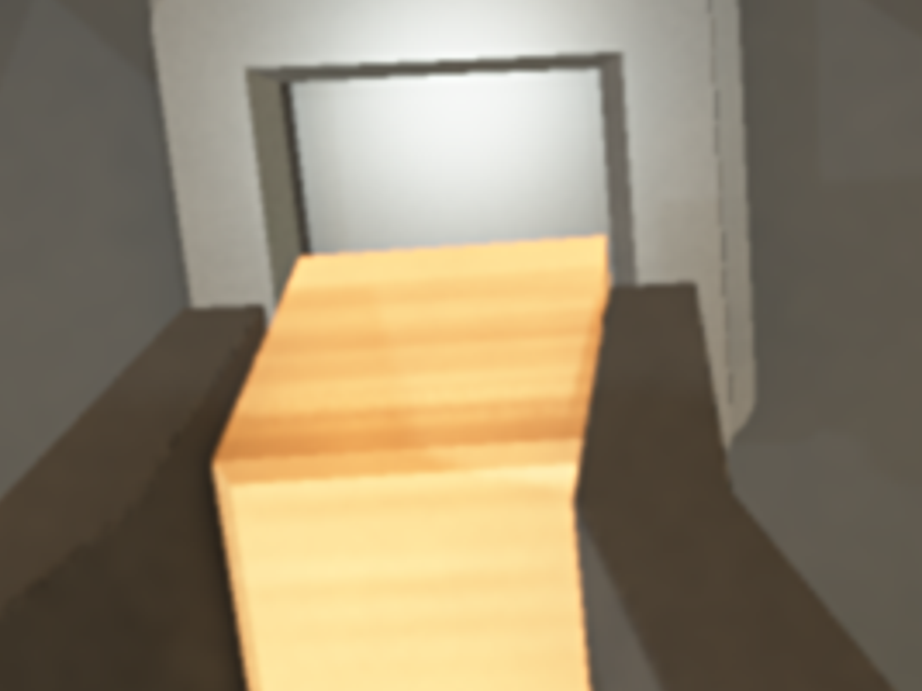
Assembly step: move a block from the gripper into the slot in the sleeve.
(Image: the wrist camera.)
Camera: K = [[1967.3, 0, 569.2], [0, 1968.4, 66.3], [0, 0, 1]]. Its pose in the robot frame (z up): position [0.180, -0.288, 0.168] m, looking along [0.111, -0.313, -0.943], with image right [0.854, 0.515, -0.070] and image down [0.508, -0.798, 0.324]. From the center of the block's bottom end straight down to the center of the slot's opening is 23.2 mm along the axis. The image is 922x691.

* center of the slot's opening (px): (448, 235)
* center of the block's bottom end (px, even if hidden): (469, 379)
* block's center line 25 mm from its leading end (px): (428, 593)
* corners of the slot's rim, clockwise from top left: (273, 92), (597, 78), (617, 373), (309, 382)
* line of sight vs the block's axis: 27°
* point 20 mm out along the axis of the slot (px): (410, 357)
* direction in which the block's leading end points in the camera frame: [0.04, -0.30, 0.95]
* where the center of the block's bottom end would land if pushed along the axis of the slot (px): (505, 234)
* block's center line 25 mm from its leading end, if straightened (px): (413, 603)

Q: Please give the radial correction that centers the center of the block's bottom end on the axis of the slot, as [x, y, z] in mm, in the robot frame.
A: [-3.6, -2.4, 0.0]

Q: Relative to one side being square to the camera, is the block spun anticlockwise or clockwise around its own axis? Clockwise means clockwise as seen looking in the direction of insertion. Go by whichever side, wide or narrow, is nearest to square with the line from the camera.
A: anticlockwise

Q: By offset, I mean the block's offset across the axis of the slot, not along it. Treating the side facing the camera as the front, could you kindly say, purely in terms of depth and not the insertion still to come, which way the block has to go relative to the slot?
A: Toward the back

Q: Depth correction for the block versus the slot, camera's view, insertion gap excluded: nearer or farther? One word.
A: farther

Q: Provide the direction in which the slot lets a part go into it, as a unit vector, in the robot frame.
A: [0.00, 0.00, -1.00]

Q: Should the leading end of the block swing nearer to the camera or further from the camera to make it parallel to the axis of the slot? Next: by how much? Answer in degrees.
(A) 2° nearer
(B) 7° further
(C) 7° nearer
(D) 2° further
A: A

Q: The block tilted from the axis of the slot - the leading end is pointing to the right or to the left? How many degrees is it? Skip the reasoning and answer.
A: left, 1°

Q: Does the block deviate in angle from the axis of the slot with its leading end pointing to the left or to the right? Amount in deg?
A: left, 1°

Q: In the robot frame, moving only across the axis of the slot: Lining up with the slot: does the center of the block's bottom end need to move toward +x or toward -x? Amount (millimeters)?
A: -x, 3.6 mm

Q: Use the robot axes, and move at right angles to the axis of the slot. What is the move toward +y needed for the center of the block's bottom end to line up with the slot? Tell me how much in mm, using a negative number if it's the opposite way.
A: -2.4

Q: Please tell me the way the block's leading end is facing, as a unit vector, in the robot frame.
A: [-0.02, -0.04, -1.00]
